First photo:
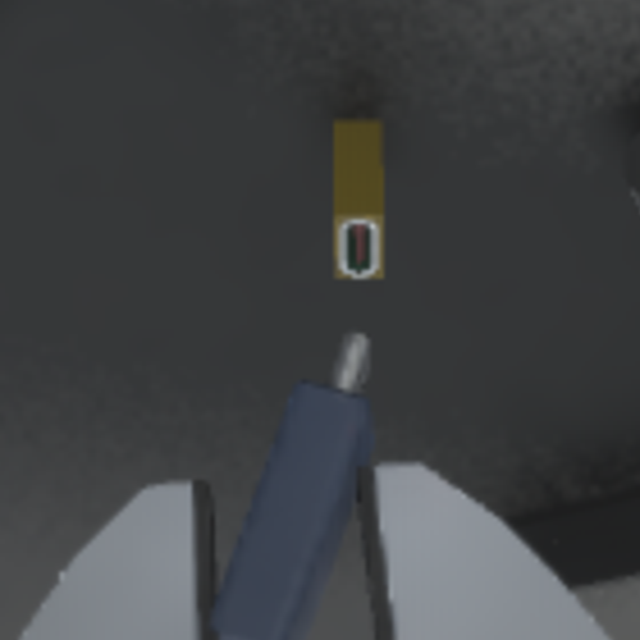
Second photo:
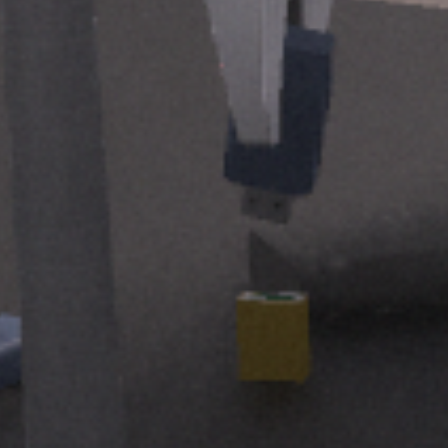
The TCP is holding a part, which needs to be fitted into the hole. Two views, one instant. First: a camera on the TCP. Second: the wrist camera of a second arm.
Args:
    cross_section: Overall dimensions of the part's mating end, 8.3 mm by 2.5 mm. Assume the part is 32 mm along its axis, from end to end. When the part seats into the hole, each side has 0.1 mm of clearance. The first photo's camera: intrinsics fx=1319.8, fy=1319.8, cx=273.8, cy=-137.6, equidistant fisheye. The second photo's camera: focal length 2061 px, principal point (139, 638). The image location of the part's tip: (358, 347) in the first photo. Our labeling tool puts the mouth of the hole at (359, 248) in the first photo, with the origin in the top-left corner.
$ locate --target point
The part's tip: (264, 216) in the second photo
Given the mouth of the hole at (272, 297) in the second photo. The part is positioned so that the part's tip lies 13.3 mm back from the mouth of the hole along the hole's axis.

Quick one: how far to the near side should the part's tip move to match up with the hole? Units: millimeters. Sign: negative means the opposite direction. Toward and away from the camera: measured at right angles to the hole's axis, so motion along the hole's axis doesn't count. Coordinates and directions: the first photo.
-1.0

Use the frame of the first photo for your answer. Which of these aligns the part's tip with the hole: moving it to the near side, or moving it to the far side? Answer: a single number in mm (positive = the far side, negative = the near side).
1.0

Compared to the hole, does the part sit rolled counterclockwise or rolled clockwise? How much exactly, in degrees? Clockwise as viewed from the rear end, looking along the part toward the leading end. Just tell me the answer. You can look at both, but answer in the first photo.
0°

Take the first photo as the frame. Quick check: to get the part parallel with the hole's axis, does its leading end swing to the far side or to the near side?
far side

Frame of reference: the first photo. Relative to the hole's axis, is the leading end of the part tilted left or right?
right

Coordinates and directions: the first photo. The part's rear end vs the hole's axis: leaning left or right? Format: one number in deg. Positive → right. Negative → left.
-17
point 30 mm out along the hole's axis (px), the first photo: (358, 500)
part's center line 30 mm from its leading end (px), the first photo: (258, 632)
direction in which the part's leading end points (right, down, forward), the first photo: [0.32, -0.71, 0.62]
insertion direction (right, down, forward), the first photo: [0.04, -0.57, 0.82]
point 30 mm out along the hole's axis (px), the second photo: (268, 111)
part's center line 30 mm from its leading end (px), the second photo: (287, 46)
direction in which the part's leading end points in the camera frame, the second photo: [-0.07, 0.71, 0.70]
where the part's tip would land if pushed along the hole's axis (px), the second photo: (266, 297)
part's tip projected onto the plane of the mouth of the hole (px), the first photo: (358, 242)

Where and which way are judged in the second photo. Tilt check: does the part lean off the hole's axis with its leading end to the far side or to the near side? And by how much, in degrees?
far side, 20°

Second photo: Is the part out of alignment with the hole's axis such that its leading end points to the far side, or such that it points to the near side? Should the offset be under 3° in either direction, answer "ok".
far side
